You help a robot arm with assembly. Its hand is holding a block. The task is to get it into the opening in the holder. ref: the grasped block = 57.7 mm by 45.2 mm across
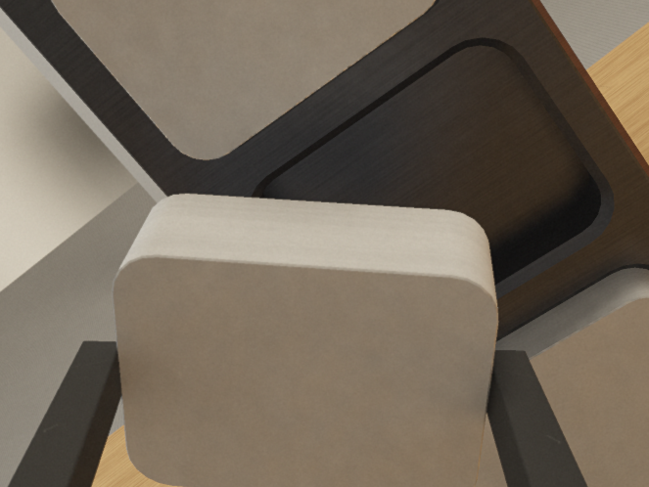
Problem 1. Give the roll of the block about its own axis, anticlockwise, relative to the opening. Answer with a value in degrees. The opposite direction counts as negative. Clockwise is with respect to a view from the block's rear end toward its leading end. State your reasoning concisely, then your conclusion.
Across its leading end, its midline runs from [151, 304] to [479, 328]
Matched to the opening, that would run from [190, 387] to [452, 235]
So it's rolled about 38° clockwise
Answer: -38
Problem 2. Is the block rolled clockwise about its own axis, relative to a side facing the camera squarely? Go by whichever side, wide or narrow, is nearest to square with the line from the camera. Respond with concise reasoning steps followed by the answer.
Across its leading end, its midline runs from [151, 304] to [479, 328]
Square to the camera, that would run from [151, 286] to [476, 345]
So it's rolled about 7° anticlockwise
Answer: No
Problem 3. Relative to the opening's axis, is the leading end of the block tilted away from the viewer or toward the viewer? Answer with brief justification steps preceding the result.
Leading end at [313, 315]
20 mm back along its center line: [300, 388]
If it were straight, that would be at [310, 382]
The difference has a component of 5.0 px away from the viewer
At about 5.37 px/mm, that's 5.0 / 5.37 = 0.9 mm
Its rear end leans asin(0.9 / 20) = 3° that way, so its leading end points toward the viewer
Answer: Toward
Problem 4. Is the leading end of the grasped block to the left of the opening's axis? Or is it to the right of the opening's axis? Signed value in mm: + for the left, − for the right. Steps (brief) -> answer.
Leading end at [313, 315], opening at [430, 210]
Gap along the axis ≈ 27.6 mm
Pushed straight in, it lands at [316, 244]
Its miss has a component of 115.4 px to the left
Scale that way ≈ 5.01 px/mm
Offset = 115.4 / 5.01 = 23.0 mm
Answer: 23.0
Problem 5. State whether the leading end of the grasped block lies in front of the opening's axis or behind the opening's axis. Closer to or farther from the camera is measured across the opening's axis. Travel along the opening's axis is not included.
Behind
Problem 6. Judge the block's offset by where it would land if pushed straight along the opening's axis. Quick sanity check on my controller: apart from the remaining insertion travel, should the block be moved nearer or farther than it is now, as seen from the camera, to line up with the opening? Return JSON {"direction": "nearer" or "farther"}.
{"direction": "nearer"}
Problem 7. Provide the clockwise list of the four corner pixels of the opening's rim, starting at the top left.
[242, 204], [492, 31], [618, 215], [377, 362]
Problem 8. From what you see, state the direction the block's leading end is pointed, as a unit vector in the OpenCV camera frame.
[0.10, -0.45, 0.89]
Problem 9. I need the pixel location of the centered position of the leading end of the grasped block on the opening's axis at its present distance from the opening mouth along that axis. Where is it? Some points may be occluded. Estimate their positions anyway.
[444, 277]
